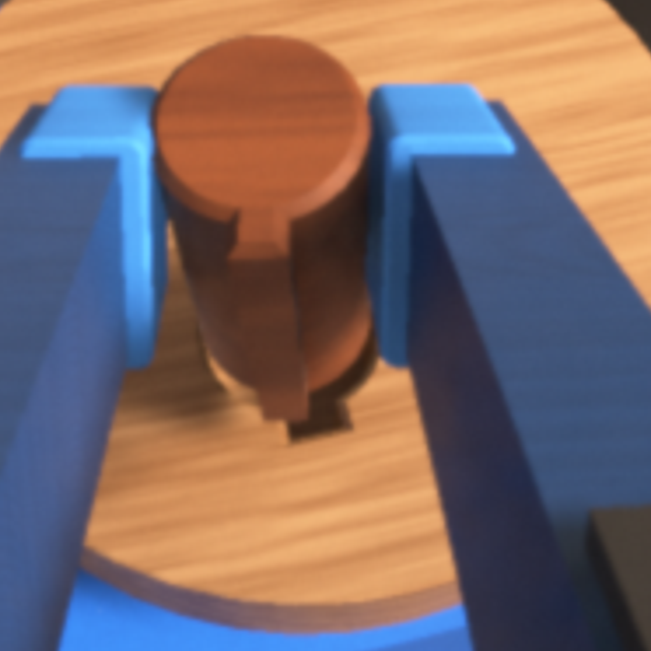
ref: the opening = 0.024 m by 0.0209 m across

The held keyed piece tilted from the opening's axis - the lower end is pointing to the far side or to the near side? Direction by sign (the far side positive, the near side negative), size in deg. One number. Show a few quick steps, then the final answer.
Lower end at (285, 319)
30 mm back along its center line: (267, 194)
If it were straight, that would be at (284, 186)
The difference has a component of 7.7 px to the near side
At about 9.16 px/mm, that's 7.7 / 9.16 = 0.8 mm
Its top leans asin(0.8 / 30) = 2° that way, so its lower end points to the far side
Final answer: 2

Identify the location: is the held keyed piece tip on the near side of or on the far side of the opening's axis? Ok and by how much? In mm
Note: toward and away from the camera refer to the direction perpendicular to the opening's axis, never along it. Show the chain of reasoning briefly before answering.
Lower end at (285, 319), opening at (290, 330)
Gap along the axis ≈ 8.8 mm
Pushed straight in, it lands at (285, 349)
Its miss has a component of 19.4 px to the near side
Scale that way ≈ 7.56 px/mm
Offset = 19.4 / 7.56 = 2.6 mm
Final answer: 2.6 mm to the near side

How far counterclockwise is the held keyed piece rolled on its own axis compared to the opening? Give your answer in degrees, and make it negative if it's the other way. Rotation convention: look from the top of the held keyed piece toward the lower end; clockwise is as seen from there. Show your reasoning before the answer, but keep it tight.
Across its lower end, its midline runs from (211, 321) to (359, 316)
Matched to the opening, that would run from (213, 336) to (357, 301)
So it's rolled about 13° clockwise
Final answer: -13

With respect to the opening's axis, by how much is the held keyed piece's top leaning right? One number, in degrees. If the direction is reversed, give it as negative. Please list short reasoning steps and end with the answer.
Lower end at (285, 319)
30 mm back along its center line: (267, 194)
If it were straight, that would be at (284, 186)
The difference has a component of 17.3 px left
At about 10.61 px/mm, that's 17.3 / 10.61 = 1.6 mm
Its top leans asin(1.6 / 30) = 3° that way, so its lower end points right
Final answer: -3
